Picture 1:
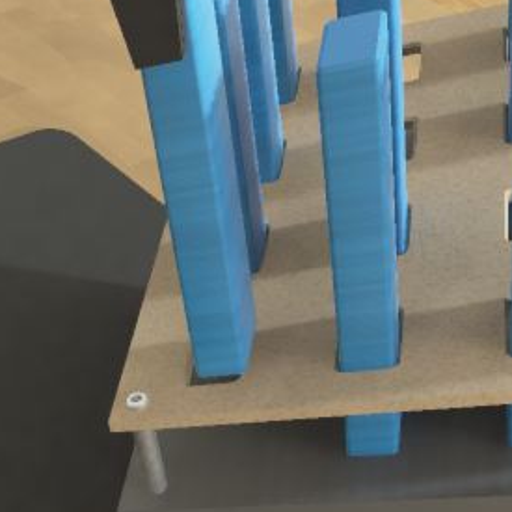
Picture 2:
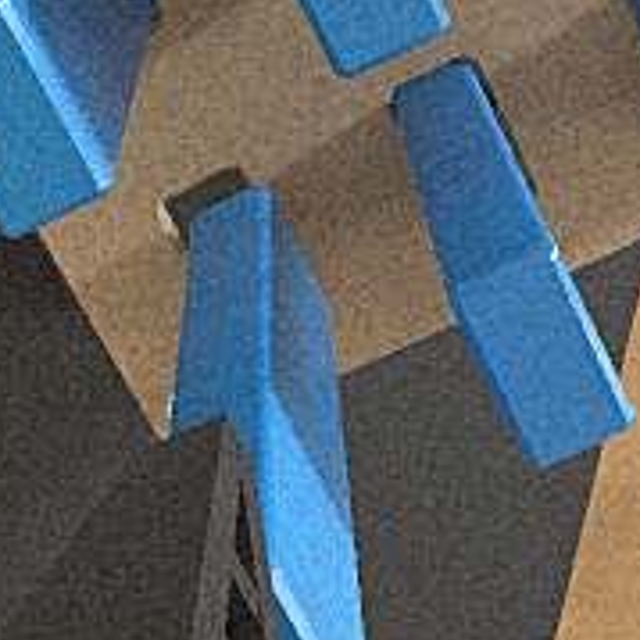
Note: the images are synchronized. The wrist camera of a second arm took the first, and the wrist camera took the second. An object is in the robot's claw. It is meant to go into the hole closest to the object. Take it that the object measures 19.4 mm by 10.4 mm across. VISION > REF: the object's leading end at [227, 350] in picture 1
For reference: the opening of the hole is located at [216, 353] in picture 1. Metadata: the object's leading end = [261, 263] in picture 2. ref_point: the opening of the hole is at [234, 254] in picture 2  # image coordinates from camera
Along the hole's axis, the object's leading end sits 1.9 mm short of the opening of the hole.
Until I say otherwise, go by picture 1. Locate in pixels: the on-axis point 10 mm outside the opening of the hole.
[210, 315]
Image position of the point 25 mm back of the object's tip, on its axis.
[211, 249]
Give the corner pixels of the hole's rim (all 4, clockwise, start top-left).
[197, 329], [247, 323], [236, 380], [184, 384]
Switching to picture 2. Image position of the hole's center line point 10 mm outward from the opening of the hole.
[233, 284]
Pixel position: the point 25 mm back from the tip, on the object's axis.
[262, 346]
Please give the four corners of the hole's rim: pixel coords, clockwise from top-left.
[158, 205], [237, 167], [309, 302], [231, 338]
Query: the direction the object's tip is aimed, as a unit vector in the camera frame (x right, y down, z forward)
[-0.02, -0.34, 0.94]
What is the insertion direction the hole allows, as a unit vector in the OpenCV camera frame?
[-0.02, -0.34, 0.94]
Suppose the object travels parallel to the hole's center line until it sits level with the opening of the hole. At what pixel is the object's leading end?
[261, 257]
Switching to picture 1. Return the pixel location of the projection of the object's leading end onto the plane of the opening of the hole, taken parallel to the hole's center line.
[228, 357]
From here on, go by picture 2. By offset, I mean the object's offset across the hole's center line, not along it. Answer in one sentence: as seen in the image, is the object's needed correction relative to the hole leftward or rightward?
Its needed correction is leftward.
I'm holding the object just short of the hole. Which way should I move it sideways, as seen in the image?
Left.
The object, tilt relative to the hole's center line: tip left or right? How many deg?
0°
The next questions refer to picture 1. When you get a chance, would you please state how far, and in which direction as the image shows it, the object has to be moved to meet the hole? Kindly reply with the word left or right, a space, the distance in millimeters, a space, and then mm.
left 2.4 mm
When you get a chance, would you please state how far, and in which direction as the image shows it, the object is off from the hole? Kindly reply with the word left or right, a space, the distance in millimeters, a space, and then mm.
right 2.4 mm
